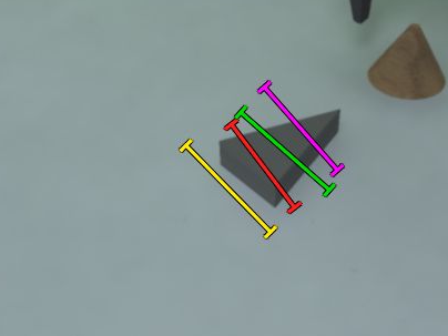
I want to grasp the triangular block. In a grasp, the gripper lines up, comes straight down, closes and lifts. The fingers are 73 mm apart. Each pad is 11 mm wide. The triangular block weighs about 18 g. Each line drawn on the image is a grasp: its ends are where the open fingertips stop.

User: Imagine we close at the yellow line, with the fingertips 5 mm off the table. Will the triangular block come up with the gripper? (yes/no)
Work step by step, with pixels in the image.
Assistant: Open fingertips: (186, 145) and (270, 231)
Way in: clear.
Between the pads: nothing. They close 4 mm to the side of it.
Answer: no
